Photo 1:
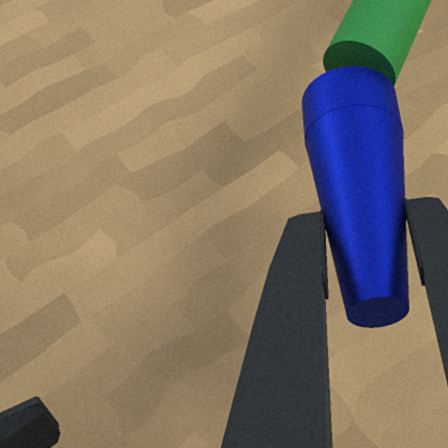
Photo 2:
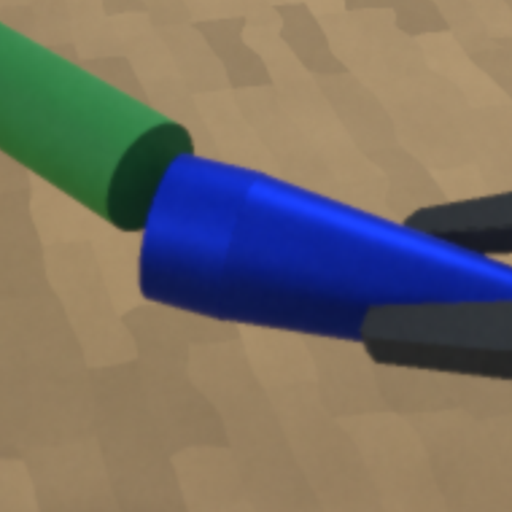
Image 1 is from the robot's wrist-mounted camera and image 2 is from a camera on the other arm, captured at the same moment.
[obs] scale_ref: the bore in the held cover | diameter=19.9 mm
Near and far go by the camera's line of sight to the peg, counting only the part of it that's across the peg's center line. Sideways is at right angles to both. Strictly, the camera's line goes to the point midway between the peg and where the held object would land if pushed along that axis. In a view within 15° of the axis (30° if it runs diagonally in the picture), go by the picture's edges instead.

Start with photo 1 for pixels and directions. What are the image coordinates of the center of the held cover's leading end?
[349, 101]

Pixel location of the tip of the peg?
[359, 70]

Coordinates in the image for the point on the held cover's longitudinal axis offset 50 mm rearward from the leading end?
[373, 278]

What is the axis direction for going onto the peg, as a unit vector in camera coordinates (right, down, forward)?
[0.30, -0.77, 0.57]

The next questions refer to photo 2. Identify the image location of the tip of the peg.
[151, 178]

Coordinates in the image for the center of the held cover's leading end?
[165, 226]

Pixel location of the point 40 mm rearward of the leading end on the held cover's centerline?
[427, 295]

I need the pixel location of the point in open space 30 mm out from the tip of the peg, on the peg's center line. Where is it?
[301, 270]

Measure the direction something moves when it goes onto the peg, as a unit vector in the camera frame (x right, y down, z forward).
[-0.66, -0.50, 0.56]

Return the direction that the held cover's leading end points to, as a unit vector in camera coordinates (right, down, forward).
[-0.92, -0.27, 0.30]

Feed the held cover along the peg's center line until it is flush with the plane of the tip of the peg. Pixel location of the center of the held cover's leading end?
[143, 212]

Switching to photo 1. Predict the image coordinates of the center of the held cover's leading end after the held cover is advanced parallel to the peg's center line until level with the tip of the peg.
[355, 87]

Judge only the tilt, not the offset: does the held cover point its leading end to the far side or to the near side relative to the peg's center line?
Far side

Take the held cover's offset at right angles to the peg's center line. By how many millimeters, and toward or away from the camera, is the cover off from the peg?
6 mm away from the camera.
